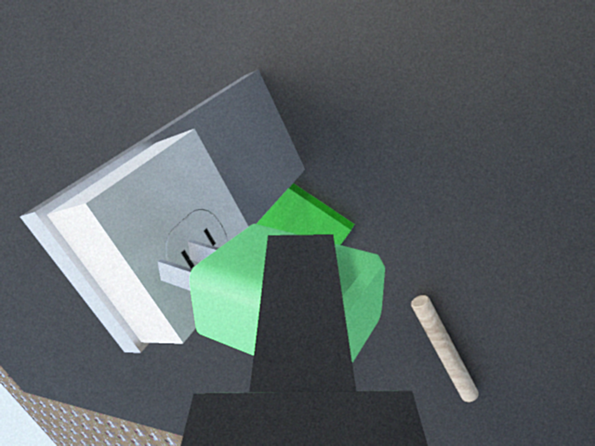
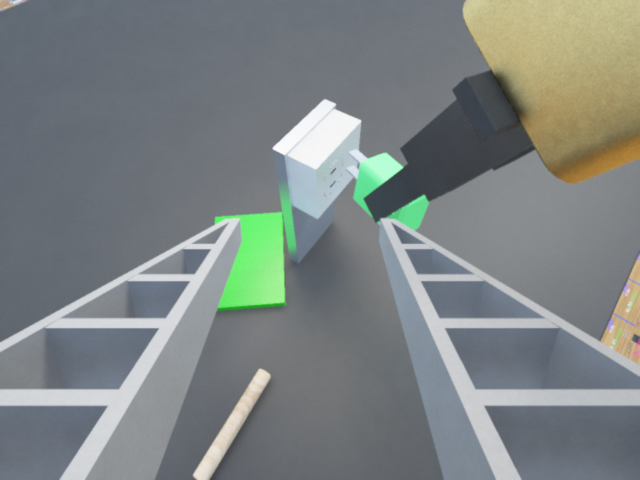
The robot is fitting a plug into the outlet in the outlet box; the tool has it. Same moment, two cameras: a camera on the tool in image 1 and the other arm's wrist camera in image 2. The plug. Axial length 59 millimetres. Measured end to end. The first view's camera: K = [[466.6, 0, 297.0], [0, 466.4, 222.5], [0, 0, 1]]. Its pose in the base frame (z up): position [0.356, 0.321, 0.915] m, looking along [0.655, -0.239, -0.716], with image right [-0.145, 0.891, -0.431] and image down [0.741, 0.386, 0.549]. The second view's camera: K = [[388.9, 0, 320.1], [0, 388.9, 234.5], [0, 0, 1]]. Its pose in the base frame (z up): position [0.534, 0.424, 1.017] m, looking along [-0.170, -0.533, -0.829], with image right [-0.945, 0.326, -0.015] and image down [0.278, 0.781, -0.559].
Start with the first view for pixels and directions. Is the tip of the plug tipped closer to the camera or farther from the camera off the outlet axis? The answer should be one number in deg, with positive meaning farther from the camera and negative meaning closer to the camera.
-8.5
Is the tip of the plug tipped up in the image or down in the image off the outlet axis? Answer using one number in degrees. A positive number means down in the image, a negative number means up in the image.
-19.9
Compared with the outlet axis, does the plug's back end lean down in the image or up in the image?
Down
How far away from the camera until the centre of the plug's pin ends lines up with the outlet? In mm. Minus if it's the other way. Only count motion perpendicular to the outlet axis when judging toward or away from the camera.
+17.6
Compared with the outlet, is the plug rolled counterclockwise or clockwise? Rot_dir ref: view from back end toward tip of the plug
Clockwise
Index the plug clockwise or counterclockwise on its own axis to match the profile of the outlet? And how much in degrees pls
Counterclockwise, 9.6 deg
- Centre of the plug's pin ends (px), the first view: [175, 259]
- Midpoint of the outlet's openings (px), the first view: [199, 248]
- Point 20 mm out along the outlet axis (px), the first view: [242, 241]
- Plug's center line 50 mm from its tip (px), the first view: [328, 307]
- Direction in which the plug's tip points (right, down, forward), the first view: [-0.87, -0.21, 0.44]
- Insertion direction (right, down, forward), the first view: [-0.80, 0.13, 0.58]
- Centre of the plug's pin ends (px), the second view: [350, 159]
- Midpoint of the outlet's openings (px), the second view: [333, 177]
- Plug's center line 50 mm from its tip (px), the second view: [402, 207]
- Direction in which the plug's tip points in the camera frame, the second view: [-0.56, -0.65, 0.51]
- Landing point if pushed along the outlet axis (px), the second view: [339, 153]
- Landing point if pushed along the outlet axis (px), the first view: [156, 261]
